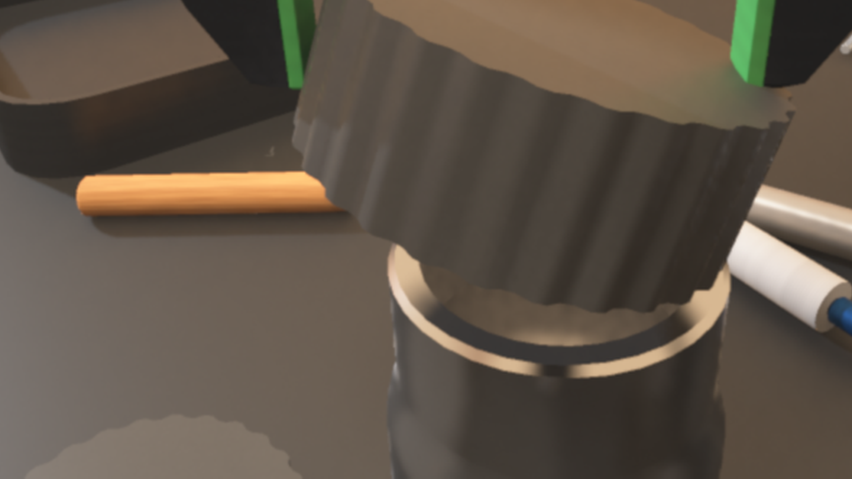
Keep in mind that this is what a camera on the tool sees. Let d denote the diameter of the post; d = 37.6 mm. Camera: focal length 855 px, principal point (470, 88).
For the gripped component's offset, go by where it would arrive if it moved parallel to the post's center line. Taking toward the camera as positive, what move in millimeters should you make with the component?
-6.0 mm
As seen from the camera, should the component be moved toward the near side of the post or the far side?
far
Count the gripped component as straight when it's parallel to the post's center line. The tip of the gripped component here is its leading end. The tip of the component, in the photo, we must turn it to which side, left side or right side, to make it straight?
right
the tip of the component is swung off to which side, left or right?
left
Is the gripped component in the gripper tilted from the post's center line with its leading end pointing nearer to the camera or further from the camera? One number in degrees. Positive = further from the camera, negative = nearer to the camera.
-7
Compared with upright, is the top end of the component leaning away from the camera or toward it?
away
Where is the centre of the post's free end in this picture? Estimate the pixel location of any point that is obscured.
(556, 248)
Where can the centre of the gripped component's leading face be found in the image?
(511, 173)
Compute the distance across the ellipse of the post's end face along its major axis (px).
329 px
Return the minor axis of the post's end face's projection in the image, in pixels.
198 px
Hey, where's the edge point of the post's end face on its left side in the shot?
(396, 245)
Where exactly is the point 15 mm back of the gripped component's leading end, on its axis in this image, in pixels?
(559, 33)
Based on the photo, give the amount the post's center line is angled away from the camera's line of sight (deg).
54°
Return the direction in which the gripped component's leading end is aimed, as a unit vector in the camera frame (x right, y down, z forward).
[-0.28, 0.90, 0.33]
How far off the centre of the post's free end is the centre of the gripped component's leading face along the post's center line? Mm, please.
13.4 mm
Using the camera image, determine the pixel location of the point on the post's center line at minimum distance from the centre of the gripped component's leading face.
(558, 144)
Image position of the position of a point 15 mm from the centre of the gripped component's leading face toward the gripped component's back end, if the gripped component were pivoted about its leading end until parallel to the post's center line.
(510, 32)
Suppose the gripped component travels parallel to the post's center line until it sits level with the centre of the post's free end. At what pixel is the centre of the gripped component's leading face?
(511, 281)
